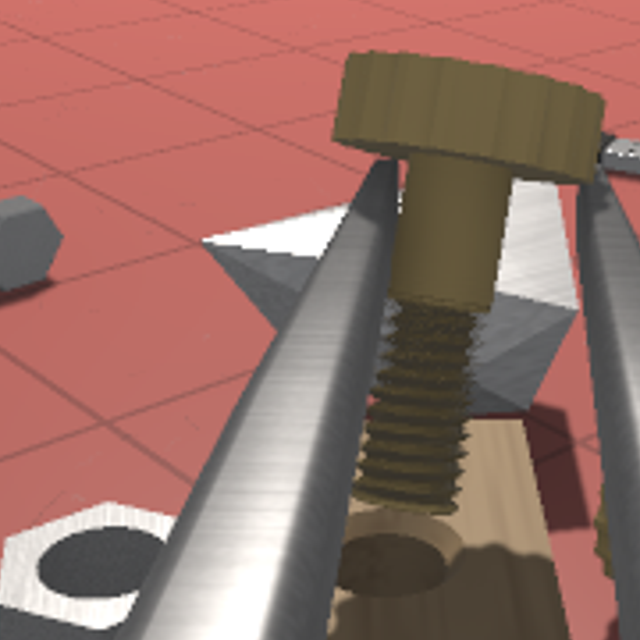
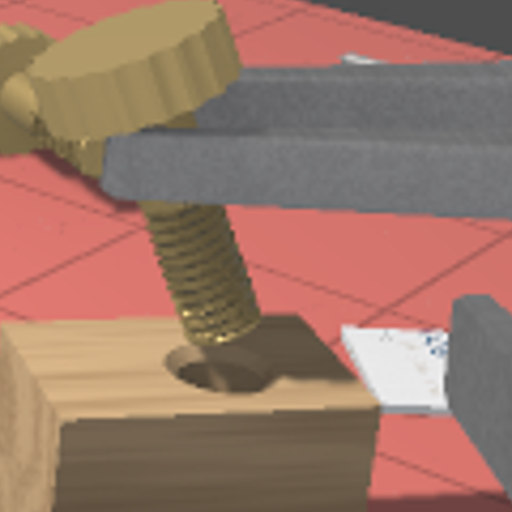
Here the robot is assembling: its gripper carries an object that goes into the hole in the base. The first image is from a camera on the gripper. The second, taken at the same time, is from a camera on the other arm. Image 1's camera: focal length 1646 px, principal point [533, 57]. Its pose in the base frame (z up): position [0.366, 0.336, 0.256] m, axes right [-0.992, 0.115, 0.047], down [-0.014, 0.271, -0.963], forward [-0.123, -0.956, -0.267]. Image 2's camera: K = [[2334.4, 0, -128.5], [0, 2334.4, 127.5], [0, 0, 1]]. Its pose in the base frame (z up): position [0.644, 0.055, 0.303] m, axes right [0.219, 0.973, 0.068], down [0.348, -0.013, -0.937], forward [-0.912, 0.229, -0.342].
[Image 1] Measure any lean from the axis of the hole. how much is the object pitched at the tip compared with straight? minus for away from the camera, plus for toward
+23°

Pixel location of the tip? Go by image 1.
[403, 504]

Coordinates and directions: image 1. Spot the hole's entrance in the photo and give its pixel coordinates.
[386, 550]

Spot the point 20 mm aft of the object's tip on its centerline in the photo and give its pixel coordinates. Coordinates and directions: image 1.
[436, 315]

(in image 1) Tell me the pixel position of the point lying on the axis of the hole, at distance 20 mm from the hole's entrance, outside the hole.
[391, 379]

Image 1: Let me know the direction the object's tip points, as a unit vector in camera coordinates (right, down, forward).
[-0.16, 0.98, -0.14]

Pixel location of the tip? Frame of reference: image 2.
[224, 327]

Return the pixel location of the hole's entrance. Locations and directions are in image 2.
[222, 368]

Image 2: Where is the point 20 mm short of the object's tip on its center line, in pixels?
[181, 203]

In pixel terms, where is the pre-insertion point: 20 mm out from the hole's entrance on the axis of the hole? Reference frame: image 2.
[239, 240]

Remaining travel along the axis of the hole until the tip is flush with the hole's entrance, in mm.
5.6 mm

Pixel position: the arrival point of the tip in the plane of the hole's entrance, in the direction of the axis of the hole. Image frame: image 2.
[219, 363]

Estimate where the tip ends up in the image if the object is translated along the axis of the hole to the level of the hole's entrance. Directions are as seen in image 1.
[402, 551]

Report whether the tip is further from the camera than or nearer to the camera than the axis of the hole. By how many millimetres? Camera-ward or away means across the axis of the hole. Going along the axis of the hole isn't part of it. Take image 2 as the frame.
further, 1.5 mm
